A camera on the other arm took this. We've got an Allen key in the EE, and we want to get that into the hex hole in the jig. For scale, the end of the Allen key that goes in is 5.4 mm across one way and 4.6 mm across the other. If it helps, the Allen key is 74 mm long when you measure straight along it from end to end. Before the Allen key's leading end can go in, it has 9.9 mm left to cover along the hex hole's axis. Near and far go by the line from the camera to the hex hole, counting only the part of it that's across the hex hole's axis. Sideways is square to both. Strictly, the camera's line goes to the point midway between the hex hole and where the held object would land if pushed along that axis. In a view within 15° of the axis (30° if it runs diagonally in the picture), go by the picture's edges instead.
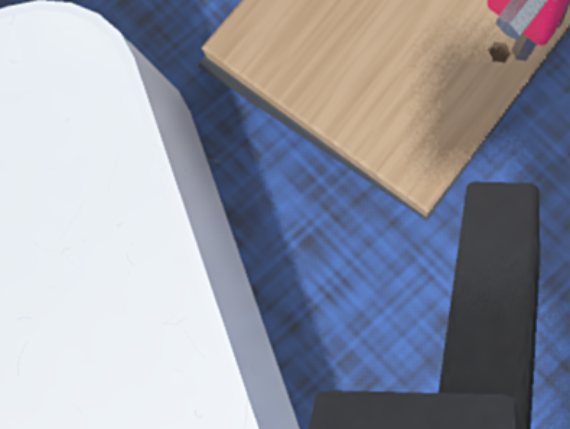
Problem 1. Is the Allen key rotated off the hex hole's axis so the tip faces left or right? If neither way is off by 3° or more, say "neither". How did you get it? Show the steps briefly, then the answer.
Tip at (521, 51)
10 mm back along its center line: (528, 38)
If it were straight, that would be at (528, 38)
The difference has a component of 0.0 px left
At about 4.18 px/mm, that's 0.0 / 4.18 = 0.0 mm
Its rear end leans asin(0.0 / 10) = 0° that way
So: neither
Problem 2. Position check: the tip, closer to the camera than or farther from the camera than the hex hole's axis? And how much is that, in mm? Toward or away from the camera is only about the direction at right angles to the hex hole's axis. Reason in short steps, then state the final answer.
Tip at (521, 51), hex hole at (499, 51)
Gap along the axis ≈ 9.9 mm
Pushed straight in, it lands at (515, 63)
Its miss has a component of 3.6 px closer to the camera
Scale that way ≈ 3.61 px/mm
Offset = 3.6 / 3.61 = 1.0 mm
So: 1.0 mm closer
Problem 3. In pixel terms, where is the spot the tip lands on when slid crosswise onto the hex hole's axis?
(505, 39)
